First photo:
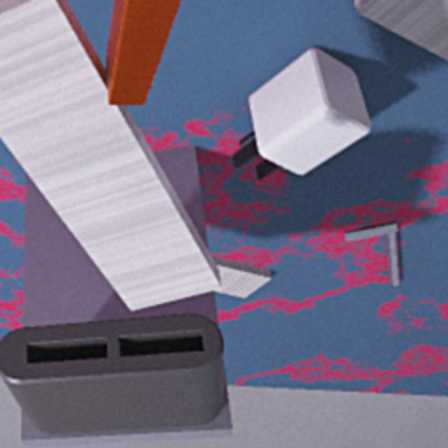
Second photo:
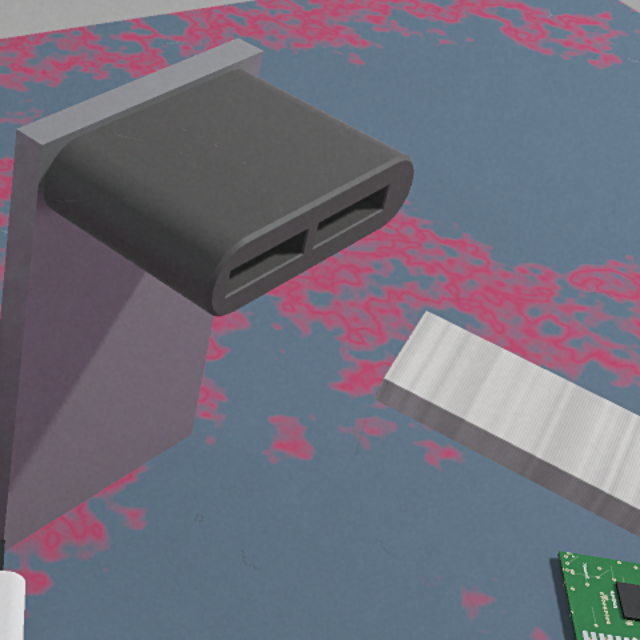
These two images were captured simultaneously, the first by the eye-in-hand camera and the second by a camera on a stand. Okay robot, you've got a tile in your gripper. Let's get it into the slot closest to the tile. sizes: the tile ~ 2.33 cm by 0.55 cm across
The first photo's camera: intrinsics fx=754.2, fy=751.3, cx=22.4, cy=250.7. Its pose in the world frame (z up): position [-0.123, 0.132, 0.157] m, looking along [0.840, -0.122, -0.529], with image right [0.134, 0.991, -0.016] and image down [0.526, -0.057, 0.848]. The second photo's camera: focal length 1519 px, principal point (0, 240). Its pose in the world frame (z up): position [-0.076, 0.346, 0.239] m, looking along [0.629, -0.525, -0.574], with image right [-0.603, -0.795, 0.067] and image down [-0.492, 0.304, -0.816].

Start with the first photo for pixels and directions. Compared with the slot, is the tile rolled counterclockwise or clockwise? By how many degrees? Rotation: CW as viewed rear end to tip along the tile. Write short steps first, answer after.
Across its tip, its midline runs from (131, 302) to (220, 279)
Matched to the slot, that would run from (131, 301) to (220, 279)
So it's rolled about 0°
Answer: 0°
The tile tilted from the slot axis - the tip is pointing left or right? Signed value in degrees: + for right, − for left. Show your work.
Tip at (174, 291)
50 mm back along its center line: (89, 161)
If it were straight, that would be at (161, 169)
The difference has a component of 71.5 px left
At about 5.06 px/mm, that's 71.5 / 5.06 = 14.1 mm
Its rear end leans asin(14.1 / 50) = 16° that way, so its tip points right
Answer: +16
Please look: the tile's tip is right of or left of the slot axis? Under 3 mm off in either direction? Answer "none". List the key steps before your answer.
Tip at (174, 291), slot at (161, 343)
Gap along the axis ≈ 35.7 mm
Pushed straight in, it lands at (181, 349)
Its miss has a component of 18.8 px right
Scale that way ≈ 3.5 px/mm
Offset = 18.8 / 3.5 = 5.4 mm
Answer: Right
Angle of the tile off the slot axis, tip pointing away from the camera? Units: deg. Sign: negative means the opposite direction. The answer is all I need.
-8
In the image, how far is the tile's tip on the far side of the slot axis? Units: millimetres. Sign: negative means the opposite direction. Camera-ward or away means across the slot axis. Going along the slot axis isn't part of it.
-2.7
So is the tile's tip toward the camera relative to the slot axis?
Yes
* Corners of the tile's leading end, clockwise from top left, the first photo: (130, 293), (219, 270), (221, 288), (131, 310)
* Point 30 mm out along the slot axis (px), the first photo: (153, 295)
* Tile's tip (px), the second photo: (400, 353)
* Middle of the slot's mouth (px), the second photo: (267, 262)
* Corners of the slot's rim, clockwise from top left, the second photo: (231, 271), (307, 229), (302, 254), (226, 296)
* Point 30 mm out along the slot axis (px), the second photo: (389, 337)
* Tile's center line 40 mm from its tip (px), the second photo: (609, 459)
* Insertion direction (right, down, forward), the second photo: [-0.67, -0.46, 0.58]
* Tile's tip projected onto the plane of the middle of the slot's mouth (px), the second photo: (252, 262)
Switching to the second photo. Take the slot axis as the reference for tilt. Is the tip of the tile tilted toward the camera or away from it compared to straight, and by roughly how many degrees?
Toward the camera, 18°
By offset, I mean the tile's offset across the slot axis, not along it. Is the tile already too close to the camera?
Yes
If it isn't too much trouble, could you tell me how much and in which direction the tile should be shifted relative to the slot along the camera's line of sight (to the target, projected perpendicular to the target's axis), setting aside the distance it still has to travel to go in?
5.8 mm away from the camera
